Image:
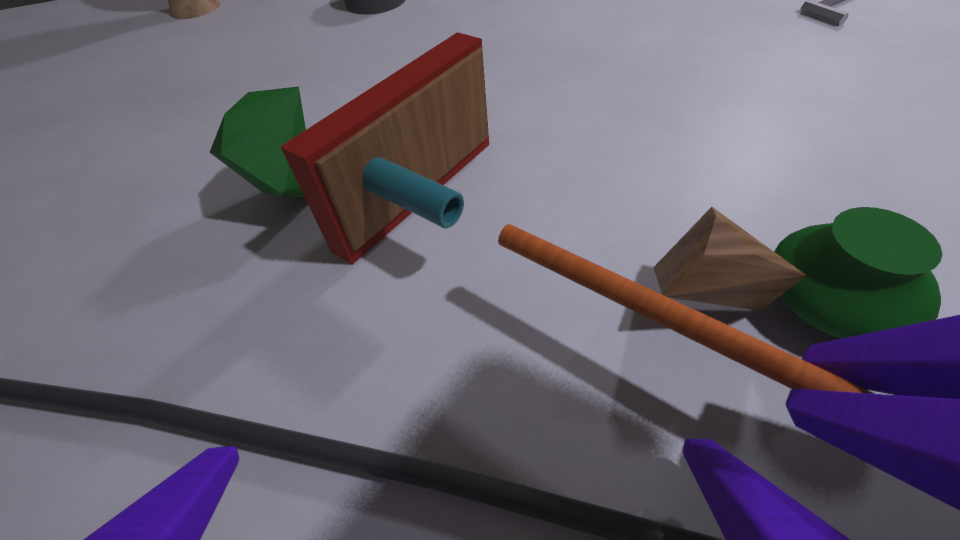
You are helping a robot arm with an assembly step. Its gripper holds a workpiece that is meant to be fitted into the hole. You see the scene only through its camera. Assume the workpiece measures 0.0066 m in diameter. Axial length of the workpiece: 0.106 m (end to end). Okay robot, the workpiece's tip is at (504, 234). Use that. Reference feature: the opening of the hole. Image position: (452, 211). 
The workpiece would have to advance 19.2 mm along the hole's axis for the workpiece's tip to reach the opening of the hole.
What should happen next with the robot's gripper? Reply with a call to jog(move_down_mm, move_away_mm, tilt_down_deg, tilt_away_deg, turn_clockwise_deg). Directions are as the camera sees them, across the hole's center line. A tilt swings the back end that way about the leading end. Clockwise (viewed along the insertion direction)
jog(0.3, 0.4, 0, 0, 0)
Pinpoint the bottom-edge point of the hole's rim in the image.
(447, 223)
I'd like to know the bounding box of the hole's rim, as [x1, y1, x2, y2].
[443, 198, 461, 223]
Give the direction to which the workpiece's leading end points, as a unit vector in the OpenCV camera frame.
[-0.80, -0.42, 0.43]
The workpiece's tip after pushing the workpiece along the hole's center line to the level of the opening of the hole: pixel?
(452, 209)
